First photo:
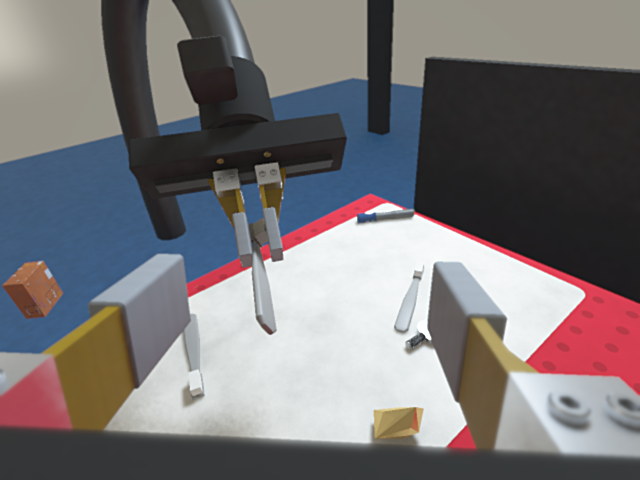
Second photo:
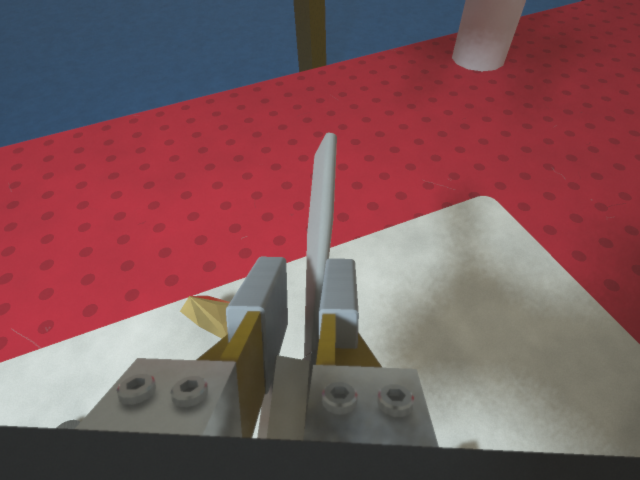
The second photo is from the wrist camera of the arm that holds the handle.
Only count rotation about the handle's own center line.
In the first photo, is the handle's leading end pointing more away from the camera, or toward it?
toward

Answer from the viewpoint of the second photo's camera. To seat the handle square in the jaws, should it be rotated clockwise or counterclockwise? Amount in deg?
24.9° counterclockwise
